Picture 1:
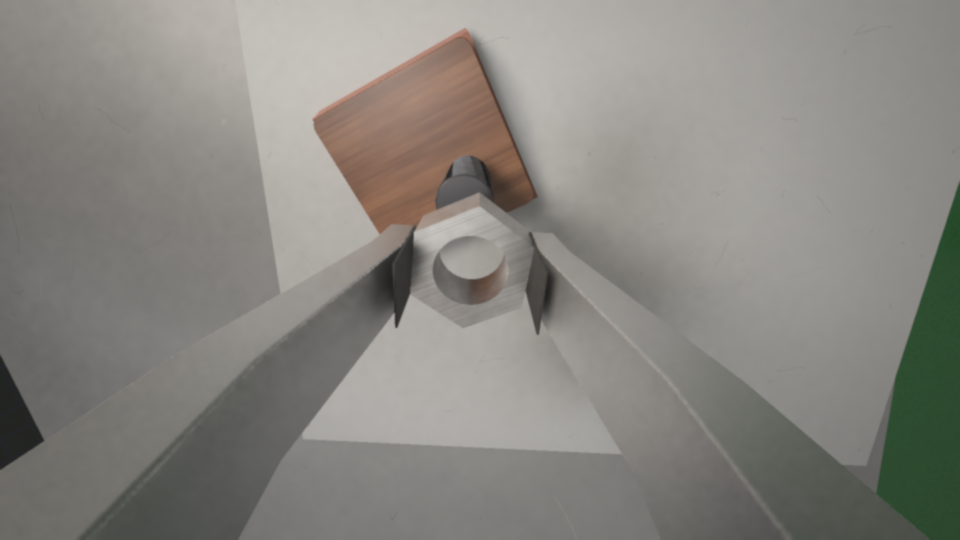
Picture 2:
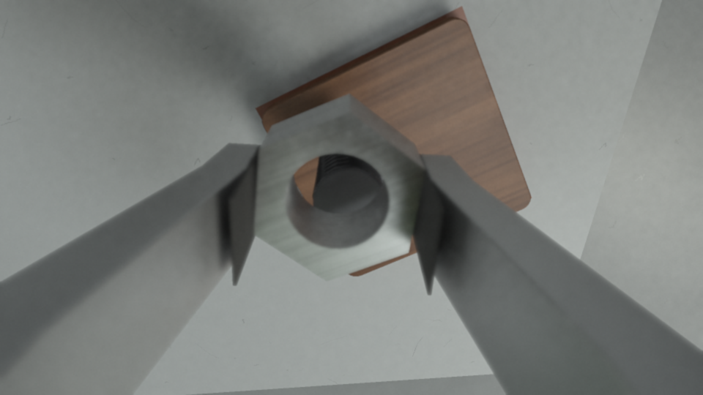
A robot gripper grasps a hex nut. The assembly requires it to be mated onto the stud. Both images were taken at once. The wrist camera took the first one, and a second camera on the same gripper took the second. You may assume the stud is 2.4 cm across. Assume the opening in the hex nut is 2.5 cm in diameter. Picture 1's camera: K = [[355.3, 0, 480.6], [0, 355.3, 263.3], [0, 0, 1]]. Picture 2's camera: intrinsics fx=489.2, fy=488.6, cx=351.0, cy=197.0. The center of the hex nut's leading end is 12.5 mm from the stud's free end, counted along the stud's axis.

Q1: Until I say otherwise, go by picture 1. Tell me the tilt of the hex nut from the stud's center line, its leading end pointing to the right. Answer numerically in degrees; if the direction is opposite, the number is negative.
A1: 0
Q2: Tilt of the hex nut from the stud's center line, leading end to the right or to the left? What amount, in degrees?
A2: 0°
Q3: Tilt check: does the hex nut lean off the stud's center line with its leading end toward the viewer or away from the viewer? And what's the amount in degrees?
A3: 0°
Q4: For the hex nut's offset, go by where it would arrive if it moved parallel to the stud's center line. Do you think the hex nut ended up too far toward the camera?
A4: No
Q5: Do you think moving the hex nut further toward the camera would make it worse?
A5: No
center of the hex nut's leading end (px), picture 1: (471, 249)
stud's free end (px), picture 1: (464, 203)
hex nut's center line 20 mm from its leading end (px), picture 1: (470, 271)
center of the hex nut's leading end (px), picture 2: (338, 173)
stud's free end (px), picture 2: (349, 203)
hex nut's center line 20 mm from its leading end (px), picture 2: (337, 202)
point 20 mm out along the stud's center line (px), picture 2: (349, 232)
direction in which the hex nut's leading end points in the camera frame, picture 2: [-0.01, -0.40, 0.92]
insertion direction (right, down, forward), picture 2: [0.00, -0.40, 0.92]
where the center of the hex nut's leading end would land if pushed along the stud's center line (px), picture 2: (339, 158)
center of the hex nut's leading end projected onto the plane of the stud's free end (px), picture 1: (472, 238)
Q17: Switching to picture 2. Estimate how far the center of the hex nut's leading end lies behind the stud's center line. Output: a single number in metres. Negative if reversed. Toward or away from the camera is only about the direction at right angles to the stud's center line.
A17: -0.0147
